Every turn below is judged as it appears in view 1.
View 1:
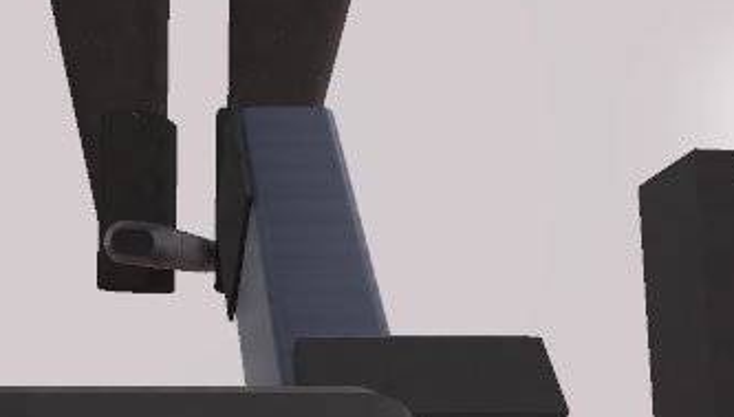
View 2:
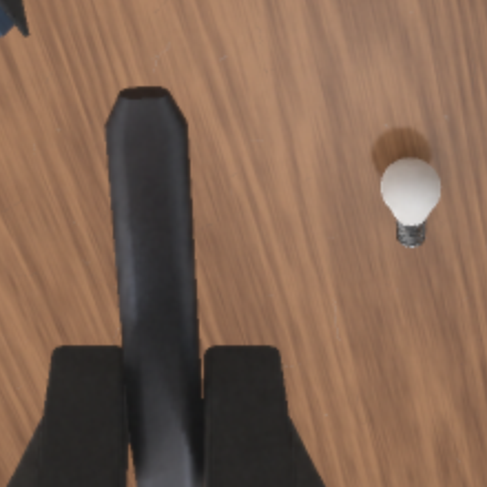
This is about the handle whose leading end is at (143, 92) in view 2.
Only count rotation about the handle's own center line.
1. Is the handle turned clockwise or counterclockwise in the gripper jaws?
Clockwise
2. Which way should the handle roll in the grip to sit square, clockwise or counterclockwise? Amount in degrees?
4.3° counterclockwise
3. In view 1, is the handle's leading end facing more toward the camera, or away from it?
Toward
